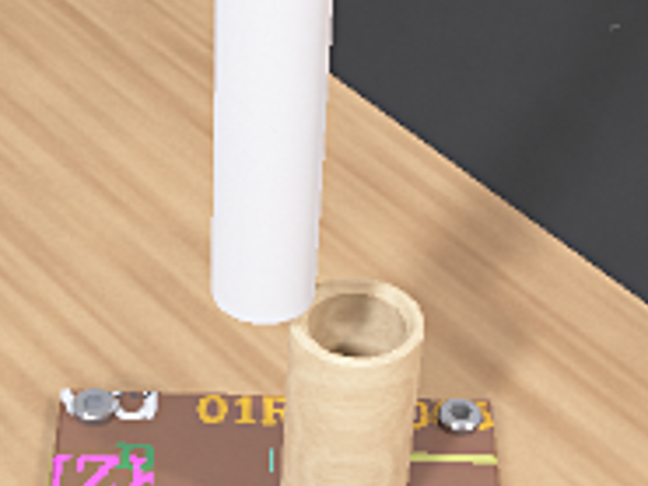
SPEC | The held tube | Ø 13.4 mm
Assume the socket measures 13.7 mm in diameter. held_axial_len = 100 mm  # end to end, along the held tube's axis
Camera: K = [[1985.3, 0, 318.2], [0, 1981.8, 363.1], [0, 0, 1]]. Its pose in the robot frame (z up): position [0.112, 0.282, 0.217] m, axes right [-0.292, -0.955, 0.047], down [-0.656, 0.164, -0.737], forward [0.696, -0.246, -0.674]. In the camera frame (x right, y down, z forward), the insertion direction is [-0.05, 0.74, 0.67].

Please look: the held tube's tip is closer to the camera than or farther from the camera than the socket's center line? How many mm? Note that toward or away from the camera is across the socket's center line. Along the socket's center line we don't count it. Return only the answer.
9 mm closer
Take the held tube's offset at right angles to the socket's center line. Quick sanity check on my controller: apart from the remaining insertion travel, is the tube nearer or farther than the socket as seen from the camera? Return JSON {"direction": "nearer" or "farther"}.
{"direction": "nearer"}
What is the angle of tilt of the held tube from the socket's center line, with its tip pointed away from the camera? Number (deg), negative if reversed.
0
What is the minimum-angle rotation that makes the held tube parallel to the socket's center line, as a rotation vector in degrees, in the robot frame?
[0, 0, 0]
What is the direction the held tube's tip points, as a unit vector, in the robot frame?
[0.00, 0.00, -1.00]
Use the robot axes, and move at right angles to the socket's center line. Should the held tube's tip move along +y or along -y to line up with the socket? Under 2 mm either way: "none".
-y
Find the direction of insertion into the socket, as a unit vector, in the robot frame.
[0.00, 0.00, -1.00]
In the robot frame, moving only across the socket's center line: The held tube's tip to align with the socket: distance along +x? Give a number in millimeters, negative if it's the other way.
4
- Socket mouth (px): [357, 318]
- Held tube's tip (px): [263, 289]
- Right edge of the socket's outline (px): [406, 321]
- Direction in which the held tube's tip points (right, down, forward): [-0.05, 0.74, 0.67]
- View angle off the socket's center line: 49°
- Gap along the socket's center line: 12 mm
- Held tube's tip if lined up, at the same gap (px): [362, 253]
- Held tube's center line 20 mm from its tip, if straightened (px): [268, 165]
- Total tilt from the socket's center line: 0°
